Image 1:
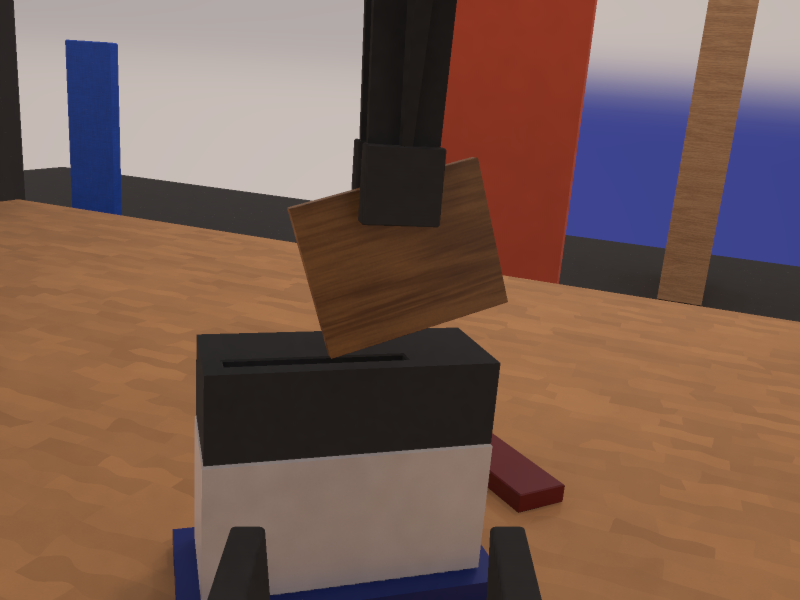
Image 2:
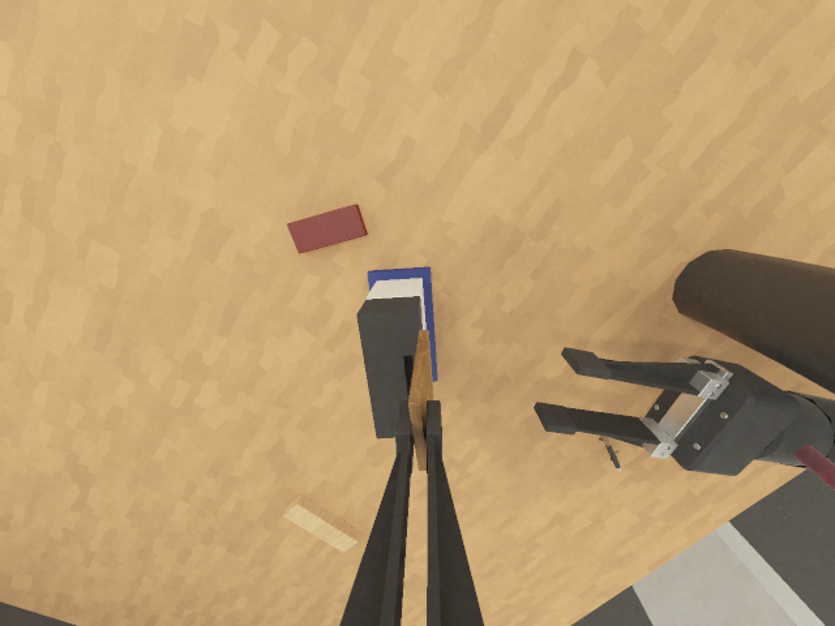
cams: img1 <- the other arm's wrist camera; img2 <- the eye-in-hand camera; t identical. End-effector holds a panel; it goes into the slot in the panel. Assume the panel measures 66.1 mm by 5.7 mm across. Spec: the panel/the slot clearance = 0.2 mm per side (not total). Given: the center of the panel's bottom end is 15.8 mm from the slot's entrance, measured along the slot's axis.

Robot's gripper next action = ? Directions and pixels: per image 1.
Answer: Swing the panel's rear end 18° right, pivoting on its leading end. Move the panel 35 mm left and 4 mm to the far side. Then guide it straight in.
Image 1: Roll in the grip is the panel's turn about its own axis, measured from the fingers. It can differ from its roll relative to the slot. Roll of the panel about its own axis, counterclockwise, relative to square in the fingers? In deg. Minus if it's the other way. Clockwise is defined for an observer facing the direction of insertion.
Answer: 3
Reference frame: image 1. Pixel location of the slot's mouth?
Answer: (317, 359)
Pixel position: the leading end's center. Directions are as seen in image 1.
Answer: (419, 328)
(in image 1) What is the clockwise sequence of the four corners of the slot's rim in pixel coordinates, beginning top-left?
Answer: (222, 360), (402, 353), (407, 359), (223, 366)
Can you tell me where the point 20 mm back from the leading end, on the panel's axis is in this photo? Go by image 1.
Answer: (406, 274)
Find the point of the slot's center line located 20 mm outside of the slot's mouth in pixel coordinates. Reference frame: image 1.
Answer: (320, 306)
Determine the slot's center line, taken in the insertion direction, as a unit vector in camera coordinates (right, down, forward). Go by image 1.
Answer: [-0.07, 0.96, 0.27]
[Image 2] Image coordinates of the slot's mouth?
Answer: (411, 394)
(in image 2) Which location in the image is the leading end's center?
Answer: (427, 367)
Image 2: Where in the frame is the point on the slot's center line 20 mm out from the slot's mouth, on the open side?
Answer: (410, 412)
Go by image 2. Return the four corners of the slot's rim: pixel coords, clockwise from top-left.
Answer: (403, 356), (412, 355), (419, 429), (411, 429)
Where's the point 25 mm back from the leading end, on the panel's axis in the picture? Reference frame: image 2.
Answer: (423, 398)
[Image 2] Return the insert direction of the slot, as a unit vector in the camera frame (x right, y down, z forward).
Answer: [0.00, -0.35, 0.94]
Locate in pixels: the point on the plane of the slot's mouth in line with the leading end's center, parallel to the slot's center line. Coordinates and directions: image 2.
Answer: (427, 355)
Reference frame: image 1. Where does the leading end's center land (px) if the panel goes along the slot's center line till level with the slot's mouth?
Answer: (415, 370)
